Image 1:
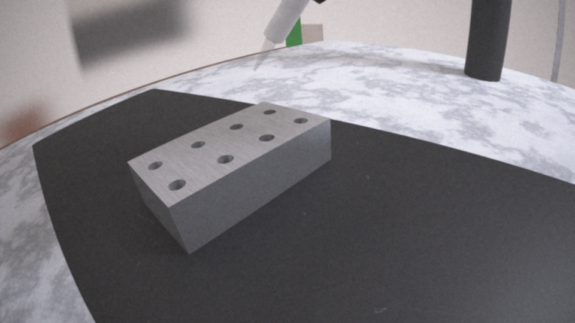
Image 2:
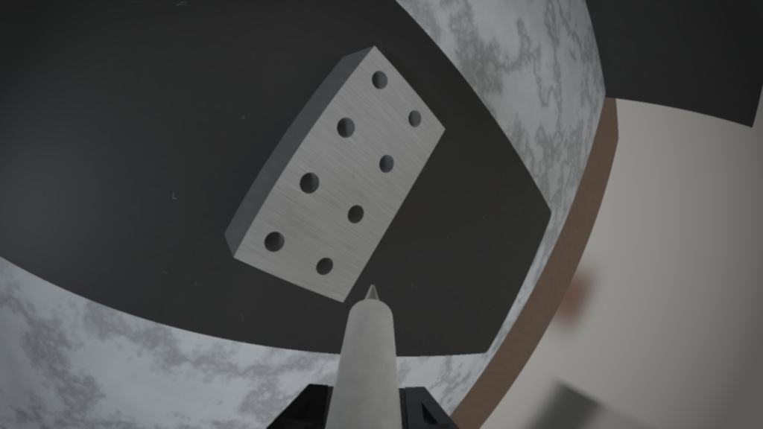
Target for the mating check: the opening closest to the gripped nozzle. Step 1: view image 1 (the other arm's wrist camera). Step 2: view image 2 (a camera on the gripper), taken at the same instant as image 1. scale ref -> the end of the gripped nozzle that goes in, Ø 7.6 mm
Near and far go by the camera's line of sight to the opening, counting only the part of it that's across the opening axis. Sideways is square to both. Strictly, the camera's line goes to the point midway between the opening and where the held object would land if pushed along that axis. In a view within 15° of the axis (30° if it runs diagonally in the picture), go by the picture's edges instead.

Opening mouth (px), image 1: [269, 112]
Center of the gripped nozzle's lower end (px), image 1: [254, 70]
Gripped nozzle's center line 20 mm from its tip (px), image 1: [269, 43]
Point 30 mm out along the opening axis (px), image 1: [264, 65]
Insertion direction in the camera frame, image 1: [0.09, 0.86, 0.51]
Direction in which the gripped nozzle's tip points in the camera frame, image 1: [-0.49, 0.60, 0.63]
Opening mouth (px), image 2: [324, 266]
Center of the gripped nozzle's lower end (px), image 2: [372, 286]
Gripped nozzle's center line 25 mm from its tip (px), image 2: [370, 319]
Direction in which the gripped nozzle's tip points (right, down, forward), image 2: [0.00, -0.14, 0.99]
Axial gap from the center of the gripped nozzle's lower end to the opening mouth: 28 mm
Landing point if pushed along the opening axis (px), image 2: [336, 258]
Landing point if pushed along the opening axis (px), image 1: [260, 114]
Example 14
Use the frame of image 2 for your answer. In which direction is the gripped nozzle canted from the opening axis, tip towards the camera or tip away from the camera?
Away
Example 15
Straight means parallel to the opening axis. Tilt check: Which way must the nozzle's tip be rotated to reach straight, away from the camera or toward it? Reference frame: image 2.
The tip must be rotated 32.7° toward the camera.
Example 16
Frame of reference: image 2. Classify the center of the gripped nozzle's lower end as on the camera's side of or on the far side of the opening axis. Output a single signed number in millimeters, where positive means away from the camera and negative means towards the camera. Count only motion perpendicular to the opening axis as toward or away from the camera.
+2
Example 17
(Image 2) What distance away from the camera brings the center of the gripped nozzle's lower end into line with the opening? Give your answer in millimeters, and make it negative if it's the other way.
-2
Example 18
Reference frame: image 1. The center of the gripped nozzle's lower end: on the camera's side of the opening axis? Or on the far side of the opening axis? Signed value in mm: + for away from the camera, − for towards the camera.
-1
